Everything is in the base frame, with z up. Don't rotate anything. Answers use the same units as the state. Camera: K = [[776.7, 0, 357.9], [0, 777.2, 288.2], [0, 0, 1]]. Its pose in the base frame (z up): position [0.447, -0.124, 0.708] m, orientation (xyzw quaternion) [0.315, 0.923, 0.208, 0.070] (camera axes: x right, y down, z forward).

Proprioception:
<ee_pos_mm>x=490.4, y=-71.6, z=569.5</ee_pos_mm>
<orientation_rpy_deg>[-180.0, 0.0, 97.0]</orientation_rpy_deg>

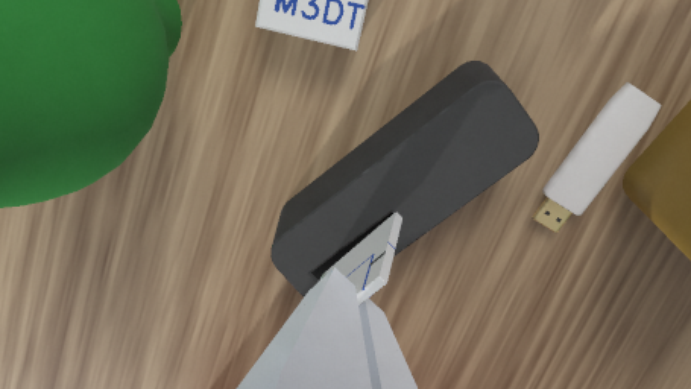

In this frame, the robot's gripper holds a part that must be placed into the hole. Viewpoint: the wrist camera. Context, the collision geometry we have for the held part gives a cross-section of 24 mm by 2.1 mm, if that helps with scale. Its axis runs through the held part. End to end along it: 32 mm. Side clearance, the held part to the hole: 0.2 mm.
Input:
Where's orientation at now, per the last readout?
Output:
[-180.0, 0.0, 97.0]

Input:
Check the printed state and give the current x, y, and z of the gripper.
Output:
x=490.4, y=-71.6, z=569.5

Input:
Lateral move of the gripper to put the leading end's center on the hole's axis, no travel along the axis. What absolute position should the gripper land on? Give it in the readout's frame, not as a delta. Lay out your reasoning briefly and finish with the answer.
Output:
Now at x=490.4, y=-71.6, z=569.5
Move by x=2.3, y=0.2, z=0.0
x: 490.4 + 2.3 = 492.7
y: -71.6 + 0.2 = -71.4
z: 569.5 + 0.0 = 569.5
Answer: x=492.7, y=-71.4, z=569.5
